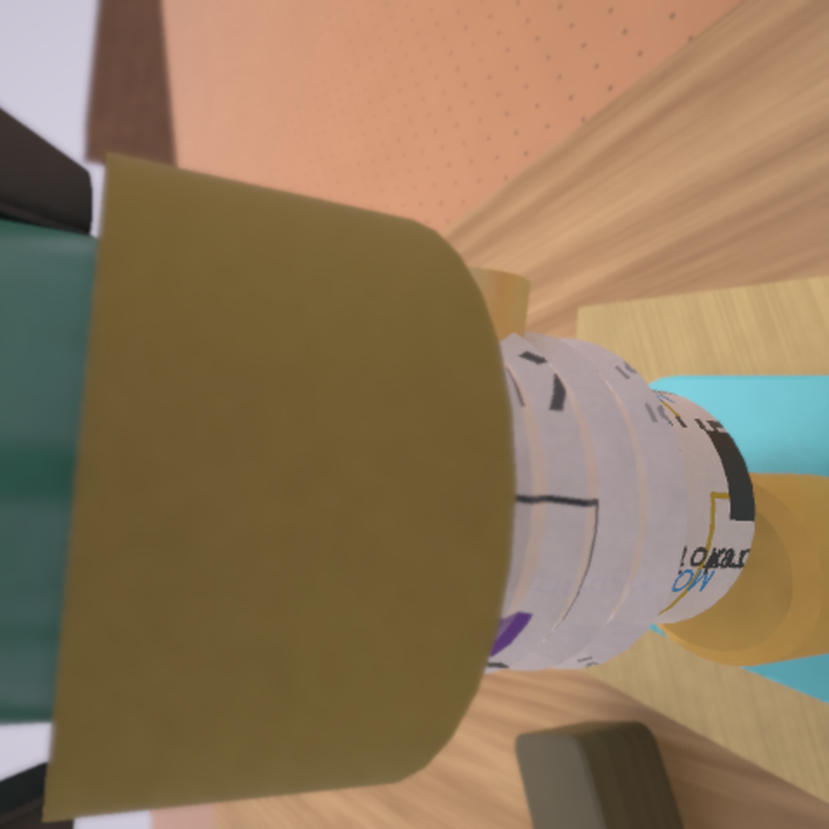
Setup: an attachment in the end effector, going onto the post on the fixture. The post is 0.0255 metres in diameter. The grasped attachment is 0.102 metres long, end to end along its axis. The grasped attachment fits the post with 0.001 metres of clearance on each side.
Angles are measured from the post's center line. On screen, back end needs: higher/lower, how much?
Lower, 3°

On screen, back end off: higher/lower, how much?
Higher, 3°

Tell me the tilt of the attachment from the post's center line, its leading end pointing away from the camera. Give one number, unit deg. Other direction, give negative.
-3

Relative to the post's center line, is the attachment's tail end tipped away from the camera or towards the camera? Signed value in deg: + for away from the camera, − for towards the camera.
3

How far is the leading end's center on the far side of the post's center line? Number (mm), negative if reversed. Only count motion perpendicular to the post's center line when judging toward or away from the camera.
2

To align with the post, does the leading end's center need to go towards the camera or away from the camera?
Towards
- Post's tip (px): [701, 566]
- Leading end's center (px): [636, 503]
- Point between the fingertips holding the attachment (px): [71, 501]
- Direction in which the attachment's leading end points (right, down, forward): [0.94, 0.09, 0.32]
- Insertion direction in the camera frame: [0.93, 0.05, 0.38]
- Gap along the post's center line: 9 mm
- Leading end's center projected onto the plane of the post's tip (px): [679, 503]
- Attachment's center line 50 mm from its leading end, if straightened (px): [296, 506]
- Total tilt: 4°
